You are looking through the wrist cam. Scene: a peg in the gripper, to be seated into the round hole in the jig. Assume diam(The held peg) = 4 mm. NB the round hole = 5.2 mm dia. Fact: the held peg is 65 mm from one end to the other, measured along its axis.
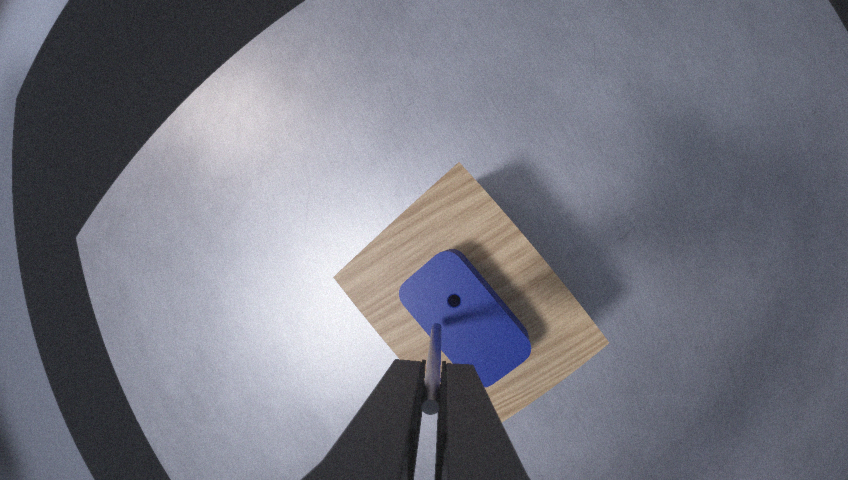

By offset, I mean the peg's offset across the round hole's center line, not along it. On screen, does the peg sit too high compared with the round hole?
No

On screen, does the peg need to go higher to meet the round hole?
Yes

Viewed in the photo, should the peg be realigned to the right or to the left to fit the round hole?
Right

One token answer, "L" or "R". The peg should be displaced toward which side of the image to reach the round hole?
R

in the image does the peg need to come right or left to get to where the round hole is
right

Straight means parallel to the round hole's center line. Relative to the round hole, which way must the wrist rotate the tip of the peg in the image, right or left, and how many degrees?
Right, 9 degrees
